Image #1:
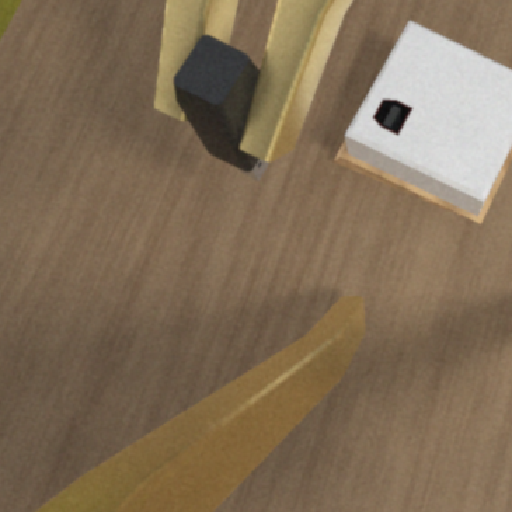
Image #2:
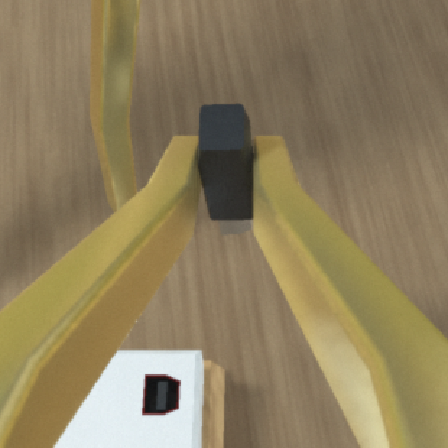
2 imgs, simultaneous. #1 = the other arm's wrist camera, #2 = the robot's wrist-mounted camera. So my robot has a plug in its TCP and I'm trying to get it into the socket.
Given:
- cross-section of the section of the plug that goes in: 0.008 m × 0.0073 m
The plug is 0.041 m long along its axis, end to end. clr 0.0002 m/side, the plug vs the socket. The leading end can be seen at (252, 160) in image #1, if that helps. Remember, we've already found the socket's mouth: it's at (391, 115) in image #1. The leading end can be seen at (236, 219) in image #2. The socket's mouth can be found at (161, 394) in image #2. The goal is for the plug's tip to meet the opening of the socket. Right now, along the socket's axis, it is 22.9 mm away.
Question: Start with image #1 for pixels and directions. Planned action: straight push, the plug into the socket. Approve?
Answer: Not yet. Swing the plug's tail end 3 degrees left, pivoting on its leading end. Move the plug 36.2 mm right and 14.3 mm farther from the camera. Then slide it straight in.

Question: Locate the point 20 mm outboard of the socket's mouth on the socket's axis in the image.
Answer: (390, 79)

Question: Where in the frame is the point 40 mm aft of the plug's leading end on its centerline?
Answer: (213, 73)

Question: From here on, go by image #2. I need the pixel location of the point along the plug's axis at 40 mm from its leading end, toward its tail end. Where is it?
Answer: (222, 130)

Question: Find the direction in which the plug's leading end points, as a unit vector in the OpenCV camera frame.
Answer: [0.06, 0.56, 0.83]

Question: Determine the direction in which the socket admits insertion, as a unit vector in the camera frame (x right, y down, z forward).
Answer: [0.00, 0.57, 0.82]

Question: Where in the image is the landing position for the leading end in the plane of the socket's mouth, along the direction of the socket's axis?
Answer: (237, 258)

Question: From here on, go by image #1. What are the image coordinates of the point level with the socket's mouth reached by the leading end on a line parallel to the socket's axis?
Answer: (272, 192)
